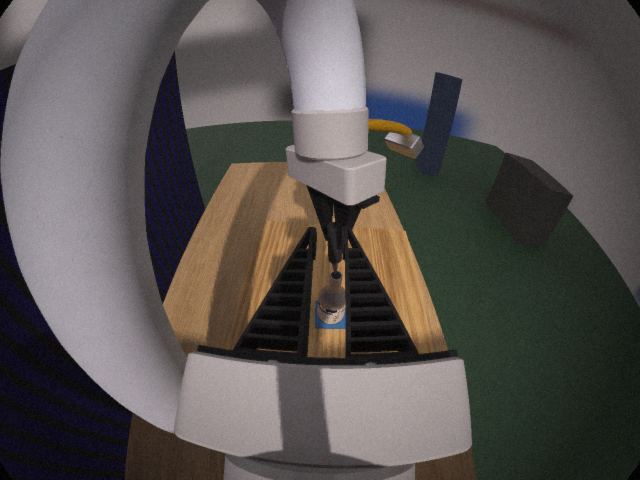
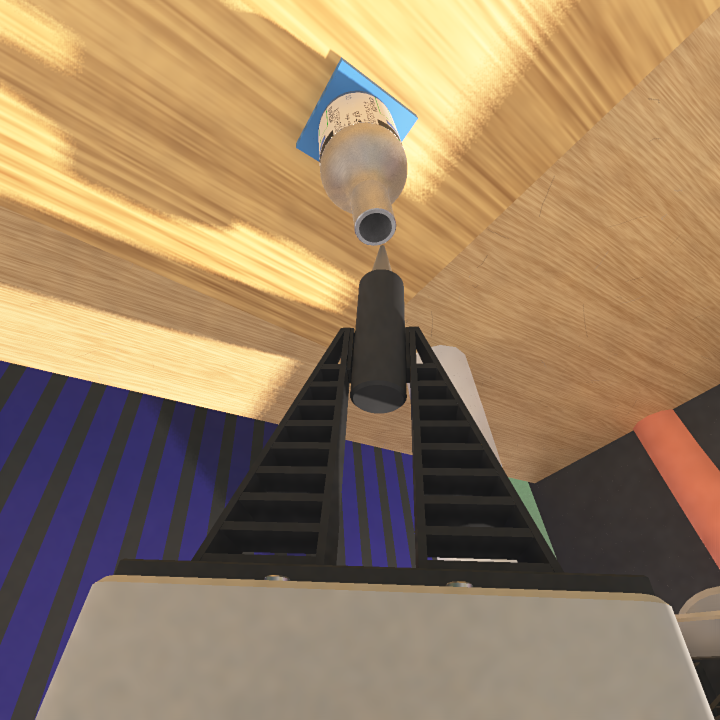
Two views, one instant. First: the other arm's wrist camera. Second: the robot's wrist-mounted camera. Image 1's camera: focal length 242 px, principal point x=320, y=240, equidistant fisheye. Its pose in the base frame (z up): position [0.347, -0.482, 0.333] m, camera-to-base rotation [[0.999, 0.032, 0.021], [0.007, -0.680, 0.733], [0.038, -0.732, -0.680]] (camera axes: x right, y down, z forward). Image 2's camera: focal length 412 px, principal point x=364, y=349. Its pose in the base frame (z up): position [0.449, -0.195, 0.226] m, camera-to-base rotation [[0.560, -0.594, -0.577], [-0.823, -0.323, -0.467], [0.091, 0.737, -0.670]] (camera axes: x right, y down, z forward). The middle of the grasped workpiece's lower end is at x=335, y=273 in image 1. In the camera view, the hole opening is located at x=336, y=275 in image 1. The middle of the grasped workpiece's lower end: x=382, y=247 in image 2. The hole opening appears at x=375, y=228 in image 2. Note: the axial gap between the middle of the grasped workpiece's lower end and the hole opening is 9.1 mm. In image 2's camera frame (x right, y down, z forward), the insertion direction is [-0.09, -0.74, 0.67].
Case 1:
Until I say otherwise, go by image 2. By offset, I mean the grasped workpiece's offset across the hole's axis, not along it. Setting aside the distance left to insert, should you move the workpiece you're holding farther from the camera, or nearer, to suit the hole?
Nearer
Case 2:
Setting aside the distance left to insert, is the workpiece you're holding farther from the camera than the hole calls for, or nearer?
Farther
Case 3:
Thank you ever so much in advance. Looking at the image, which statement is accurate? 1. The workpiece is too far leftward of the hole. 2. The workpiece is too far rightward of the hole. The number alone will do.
2
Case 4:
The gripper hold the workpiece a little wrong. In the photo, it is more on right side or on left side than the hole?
Right side
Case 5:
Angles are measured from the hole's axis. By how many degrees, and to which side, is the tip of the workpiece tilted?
7.9° to the right
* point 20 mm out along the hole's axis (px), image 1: x=337, y=266
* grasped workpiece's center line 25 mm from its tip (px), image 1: x=335, y=259
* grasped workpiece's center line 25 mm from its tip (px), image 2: x=381, y=284
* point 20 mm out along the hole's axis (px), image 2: x=380, y=254
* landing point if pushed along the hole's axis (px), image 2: x=379, y=235
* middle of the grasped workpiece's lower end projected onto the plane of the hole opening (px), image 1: x=334, y=277
